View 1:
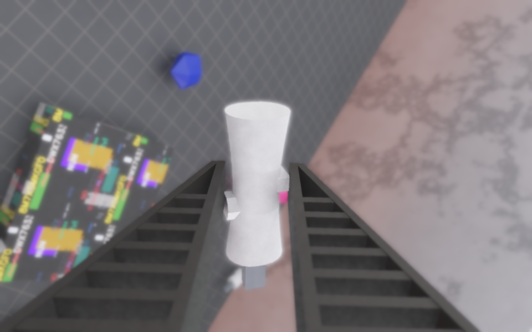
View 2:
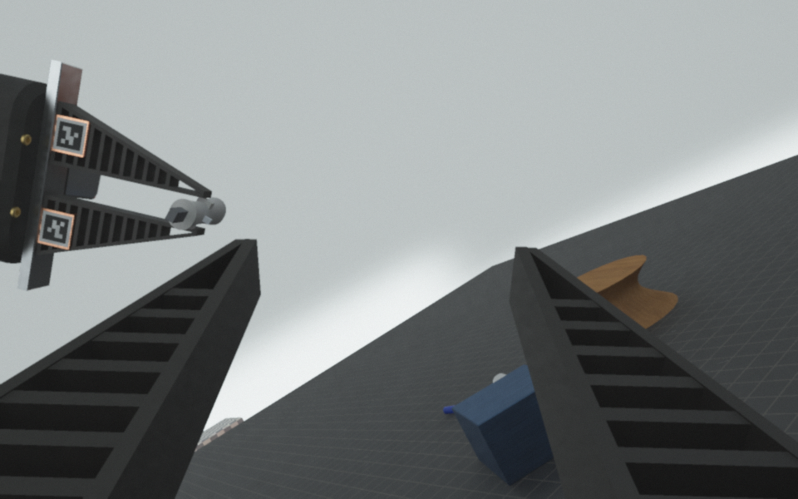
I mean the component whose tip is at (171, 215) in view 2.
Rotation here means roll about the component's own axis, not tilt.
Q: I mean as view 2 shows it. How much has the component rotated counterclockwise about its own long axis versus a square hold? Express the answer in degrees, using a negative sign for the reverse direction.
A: -19
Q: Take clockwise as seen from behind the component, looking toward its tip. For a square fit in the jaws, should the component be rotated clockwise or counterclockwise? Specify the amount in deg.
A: clockwise, 19°
